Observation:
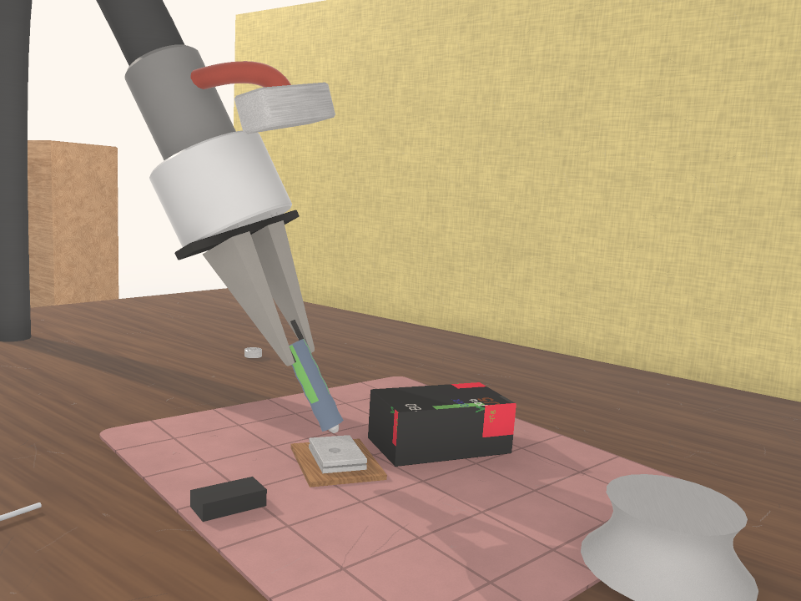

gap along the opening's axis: 20.3 mm
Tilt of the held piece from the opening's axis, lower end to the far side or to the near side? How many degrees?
7 degrees to the near side
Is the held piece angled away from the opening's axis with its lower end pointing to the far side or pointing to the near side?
near side
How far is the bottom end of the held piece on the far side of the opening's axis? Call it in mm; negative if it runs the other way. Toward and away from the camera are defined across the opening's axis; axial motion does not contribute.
-14.4
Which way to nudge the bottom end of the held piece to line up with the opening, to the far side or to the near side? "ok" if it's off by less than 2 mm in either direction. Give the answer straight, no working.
far side
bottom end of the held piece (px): (335, 431)
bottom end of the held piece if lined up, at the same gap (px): (335, 425)
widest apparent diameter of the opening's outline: 12 px
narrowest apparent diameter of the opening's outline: 5 px
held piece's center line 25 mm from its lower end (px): (321, 401)
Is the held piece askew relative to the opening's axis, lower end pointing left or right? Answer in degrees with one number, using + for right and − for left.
+28
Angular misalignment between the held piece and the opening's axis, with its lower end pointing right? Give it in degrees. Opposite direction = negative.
+28
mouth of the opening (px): (334, 450)
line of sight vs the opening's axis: 68 degrees
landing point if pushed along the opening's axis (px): (334, 457)
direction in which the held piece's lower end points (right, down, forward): [0.41, 0.91, 0.08]
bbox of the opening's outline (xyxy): [328, 447, 340, 452]
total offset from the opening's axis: 14.4 mm
